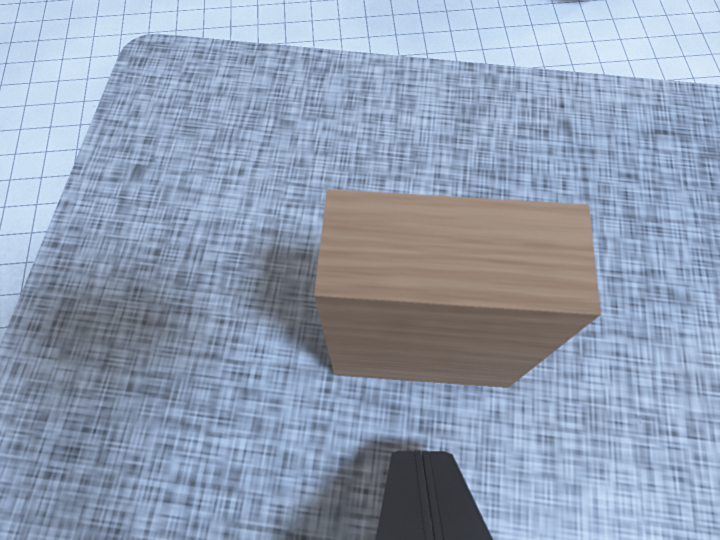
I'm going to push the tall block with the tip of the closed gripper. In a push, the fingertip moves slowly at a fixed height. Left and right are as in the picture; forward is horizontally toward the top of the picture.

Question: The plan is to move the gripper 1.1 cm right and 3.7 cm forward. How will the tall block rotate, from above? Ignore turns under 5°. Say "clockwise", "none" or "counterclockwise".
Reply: counterclockwise

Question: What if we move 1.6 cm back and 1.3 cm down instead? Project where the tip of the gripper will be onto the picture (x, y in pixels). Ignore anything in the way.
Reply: (419, 516)
